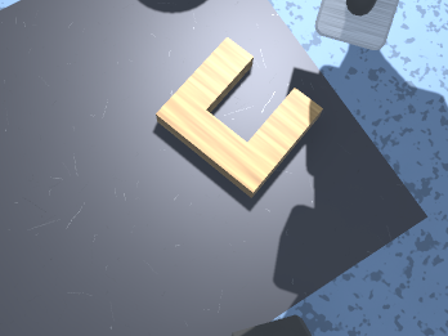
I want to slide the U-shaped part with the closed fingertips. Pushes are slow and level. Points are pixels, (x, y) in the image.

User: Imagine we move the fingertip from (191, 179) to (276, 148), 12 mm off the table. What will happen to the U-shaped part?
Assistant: It slides, and turns counterclockwise by about 35° (seen from above).
